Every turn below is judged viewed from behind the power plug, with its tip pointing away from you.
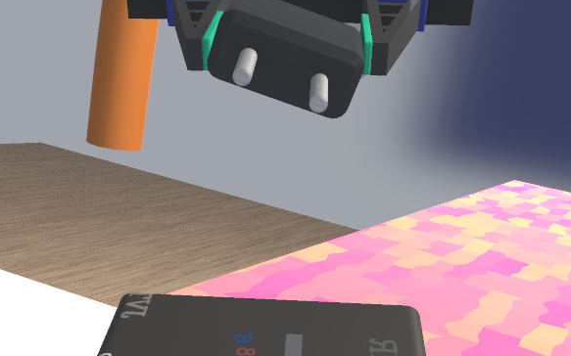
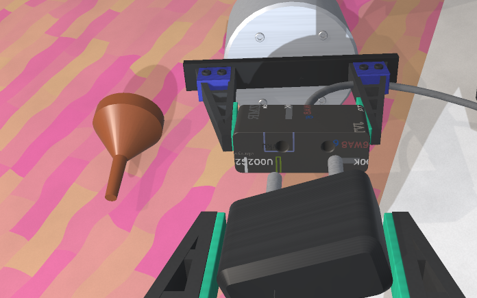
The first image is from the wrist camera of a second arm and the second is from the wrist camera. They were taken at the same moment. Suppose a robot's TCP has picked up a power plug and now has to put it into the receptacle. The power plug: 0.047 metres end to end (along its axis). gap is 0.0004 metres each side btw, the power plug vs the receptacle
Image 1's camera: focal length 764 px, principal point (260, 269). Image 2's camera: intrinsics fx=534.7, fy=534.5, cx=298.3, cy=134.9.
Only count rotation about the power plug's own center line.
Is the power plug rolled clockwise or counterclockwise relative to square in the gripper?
counterclockwise

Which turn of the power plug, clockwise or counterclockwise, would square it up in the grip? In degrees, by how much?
clockwise, 18.5°
